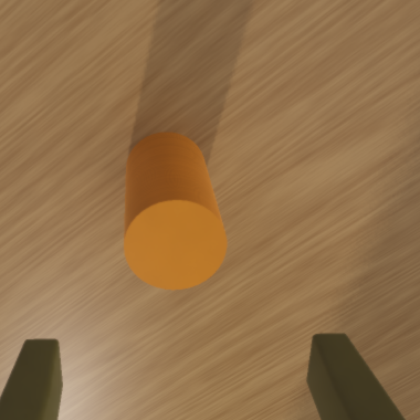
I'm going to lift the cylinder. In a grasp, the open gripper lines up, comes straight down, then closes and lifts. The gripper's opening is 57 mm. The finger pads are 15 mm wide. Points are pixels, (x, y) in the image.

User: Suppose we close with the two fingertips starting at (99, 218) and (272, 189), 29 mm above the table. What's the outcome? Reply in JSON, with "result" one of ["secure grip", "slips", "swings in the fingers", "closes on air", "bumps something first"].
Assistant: {"result": "secure grip"}
